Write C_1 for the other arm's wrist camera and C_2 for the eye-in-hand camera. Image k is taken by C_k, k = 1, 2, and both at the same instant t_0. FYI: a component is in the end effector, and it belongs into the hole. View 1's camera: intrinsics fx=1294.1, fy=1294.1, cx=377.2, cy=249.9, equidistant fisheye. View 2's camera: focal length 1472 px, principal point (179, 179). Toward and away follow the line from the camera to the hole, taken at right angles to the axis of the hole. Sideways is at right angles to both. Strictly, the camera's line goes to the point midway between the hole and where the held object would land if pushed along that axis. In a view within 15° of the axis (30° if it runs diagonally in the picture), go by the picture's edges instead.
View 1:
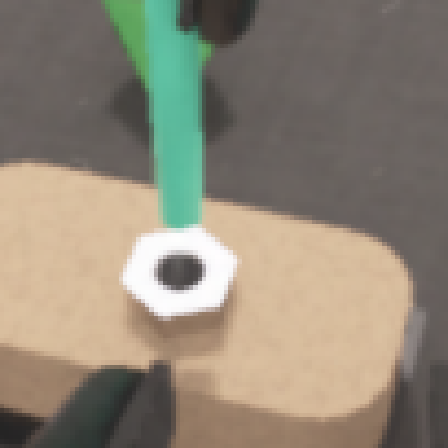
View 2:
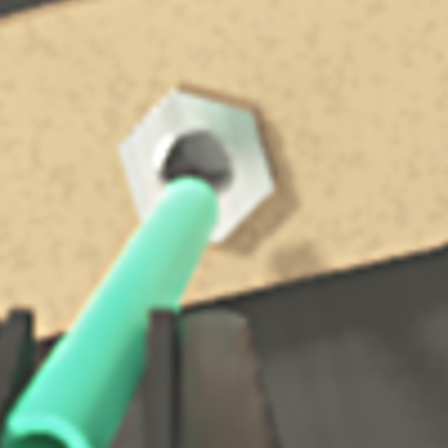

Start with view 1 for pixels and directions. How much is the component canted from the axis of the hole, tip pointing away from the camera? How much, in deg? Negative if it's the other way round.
0
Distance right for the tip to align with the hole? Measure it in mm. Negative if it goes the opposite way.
-1
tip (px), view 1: (181, 215)
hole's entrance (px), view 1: (179, 270)
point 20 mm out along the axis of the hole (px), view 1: (174, 182)
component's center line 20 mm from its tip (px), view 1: (176, 115)
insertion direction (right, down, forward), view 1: [-0.08, 0.63, 0.77]
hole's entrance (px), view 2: (195, 167)
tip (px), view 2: (189, 210)
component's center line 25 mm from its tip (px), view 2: (145, 286)
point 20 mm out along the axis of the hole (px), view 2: (165, 214)
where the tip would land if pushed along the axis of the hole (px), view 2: (209, 176)
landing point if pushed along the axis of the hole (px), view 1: (184, 278)
